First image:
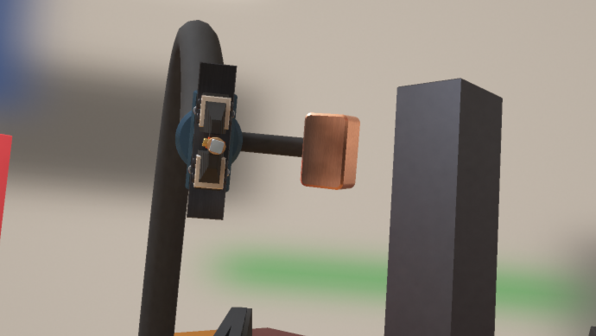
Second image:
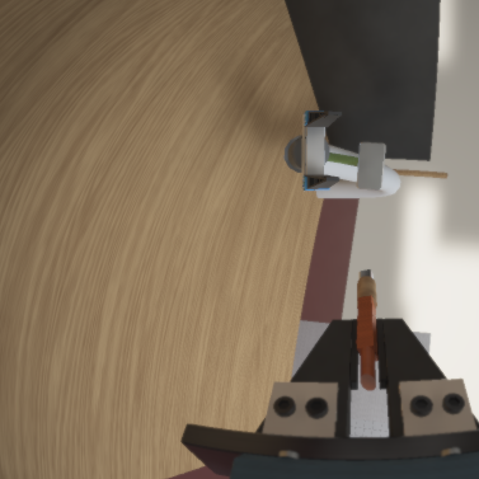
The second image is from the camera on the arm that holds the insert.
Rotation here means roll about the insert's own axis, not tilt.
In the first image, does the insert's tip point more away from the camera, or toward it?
toward

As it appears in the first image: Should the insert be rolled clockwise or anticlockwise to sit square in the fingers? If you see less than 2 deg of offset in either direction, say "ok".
anticlockwise

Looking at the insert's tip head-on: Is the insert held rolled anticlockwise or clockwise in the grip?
clockwise
